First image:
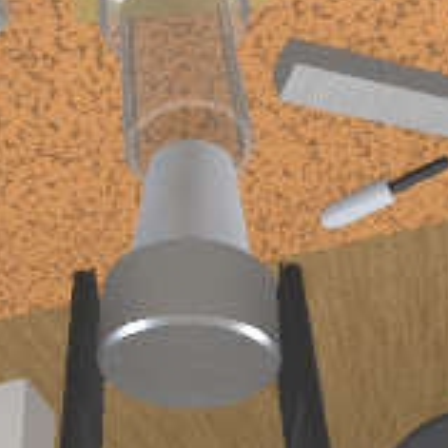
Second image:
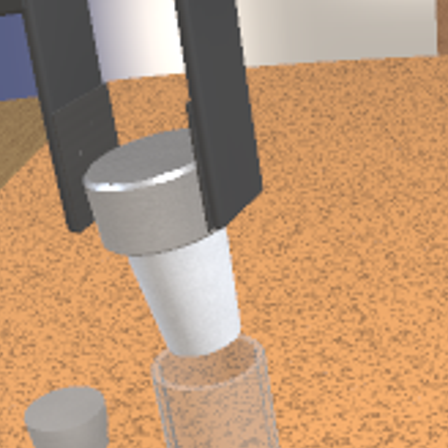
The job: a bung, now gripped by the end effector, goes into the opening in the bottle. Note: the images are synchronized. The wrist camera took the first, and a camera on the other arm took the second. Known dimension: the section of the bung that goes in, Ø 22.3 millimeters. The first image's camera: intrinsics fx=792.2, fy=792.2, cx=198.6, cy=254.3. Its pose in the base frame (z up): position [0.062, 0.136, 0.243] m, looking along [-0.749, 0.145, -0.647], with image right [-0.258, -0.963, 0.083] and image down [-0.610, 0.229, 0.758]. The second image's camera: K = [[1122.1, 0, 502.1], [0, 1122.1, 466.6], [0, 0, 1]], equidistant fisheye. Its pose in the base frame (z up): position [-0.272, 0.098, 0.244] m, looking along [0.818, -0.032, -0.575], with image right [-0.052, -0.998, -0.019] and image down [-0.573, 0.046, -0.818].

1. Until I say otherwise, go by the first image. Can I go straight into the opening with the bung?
Not yet. Tilt the bung's rear end 5.3 deg right and 3.4 deg towards the camera, pivoting on its leading end. Then slide it straight in.
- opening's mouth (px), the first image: (189, 150)
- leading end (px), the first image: (191, 170)
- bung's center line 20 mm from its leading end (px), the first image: (190, 249)
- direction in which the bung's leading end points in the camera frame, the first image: [0.01, -0.80, 0.60]
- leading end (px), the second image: (204, 335)
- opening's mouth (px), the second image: (207, 360)
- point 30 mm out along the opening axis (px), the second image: (188, 242)
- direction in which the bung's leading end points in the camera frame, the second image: [0.12, 0.78, 0.61]
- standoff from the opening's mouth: 0.0063 m
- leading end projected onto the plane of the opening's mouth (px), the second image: (208, 359)
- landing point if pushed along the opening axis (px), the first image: (189, 149)
